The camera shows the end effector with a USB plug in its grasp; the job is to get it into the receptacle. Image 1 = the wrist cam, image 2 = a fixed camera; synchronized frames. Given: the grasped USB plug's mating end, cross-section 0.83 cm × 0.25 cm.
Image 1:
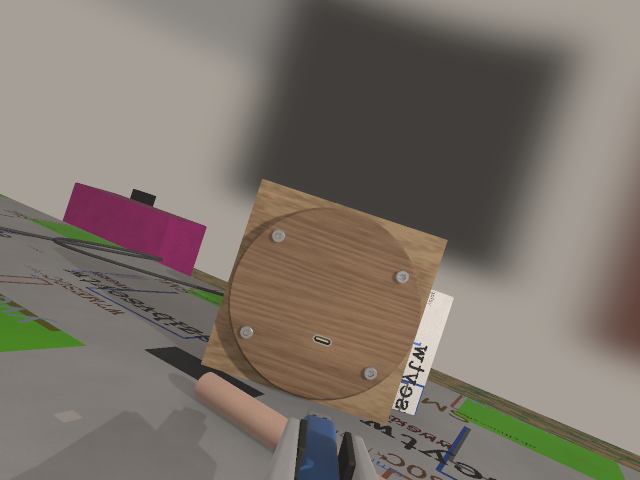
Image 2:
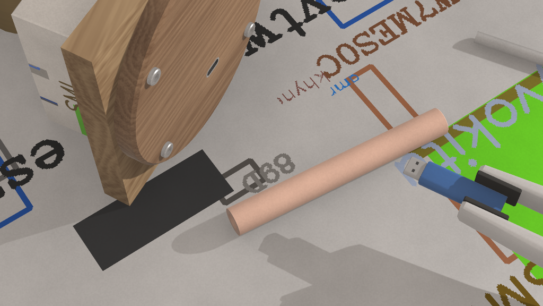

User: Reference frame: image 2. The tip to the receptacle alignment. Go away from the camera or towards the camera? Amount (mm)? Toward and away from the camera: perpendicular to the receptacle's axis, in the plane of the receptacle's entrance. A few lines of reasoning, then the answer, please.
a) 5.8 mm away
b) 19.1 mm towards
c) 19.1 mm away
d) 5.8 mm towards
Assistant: Image 2: tip at (407, 164), receptacle at (212, 67)
Image 1: tip at (318, 416), receptacle at (322, 340)
Let g be the gap along the axis, d the offset away from image 2's camera, and s the offset downward in image 2
s ≈ 2.7 mm
In image 2 it looks 85.5 mm out along the axis: 0.95 g + 0.32 d = 85.5
In image 1 it looks 24.5 mm out along the axis: 0.21 g + 0.96 d + 0.16 s = 24.5
Solving: g = 88.0 mm, d = 5.8 mm
Answer: d
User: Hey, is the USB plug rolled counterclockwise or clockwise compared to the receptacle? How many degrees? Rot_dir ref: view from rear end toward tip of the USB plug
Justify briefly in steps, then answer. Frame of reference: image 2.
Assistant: Across its tip, its midline runs from (402, 173) to (411, 156)
Matched to the receptacle, that would run from (402, 172) to (411, 156)
So it's rolled about 2° counterclockwise
Answer: counterclockwise, 2°
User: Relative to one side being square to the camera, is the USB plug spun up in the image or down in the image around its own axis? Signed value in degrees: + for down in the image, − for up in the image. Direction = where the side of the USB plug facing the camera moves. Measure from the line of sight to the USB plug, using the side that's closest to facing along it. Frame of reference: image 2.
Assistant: -27
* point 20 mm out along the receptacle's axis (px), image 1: (322, 349)
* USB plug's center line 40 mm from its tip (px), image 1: (318, 478)
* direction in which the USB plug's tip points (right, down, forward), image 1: [0.00, 0.00, 1.00]
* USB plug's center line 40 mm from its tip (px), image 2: (501, 208)
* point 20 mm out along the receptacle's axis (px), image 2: (255, 86)
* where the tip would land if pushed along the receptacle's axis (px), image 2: (213, 75)
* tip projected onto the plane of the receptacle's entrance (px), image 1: (319, 352)
